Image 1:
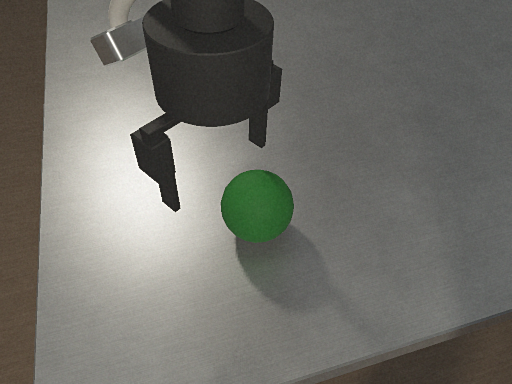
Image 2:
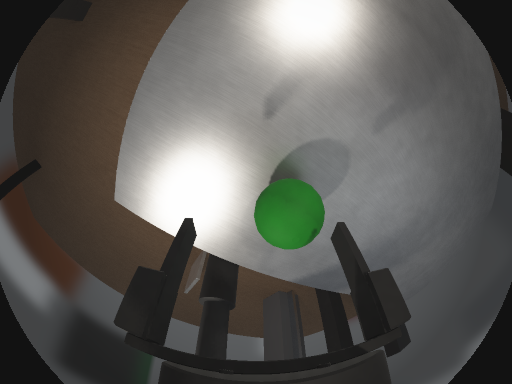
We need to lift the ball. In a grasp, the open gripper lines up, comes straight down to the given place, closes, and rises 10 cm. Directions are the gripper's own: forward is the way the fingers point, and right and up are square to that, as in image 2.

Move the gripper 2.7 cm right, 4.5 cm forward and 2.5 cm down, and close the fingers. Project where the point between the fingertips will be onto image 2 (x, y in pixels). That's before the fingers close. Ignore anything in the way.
(289, 217)

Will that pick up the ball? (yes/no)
yes

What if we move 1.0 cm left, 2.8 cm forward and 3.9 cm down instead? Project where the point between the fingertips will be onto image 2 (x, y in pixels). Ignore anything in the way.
(251, 239)

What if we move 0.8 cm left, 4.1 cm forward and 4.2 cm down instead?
(253, 232)

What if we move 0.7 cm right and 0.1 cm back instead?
(277, 231)

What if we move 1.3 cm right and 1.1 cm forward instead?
(283, 219)

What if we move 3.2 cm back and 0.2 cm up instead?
(269, 267)

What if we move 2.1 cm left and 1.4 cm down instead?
(235, 242)

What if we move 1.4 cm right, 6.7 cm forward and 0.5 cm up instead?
(278, 179)

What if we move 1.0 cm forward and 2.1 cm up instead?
(268, 194)
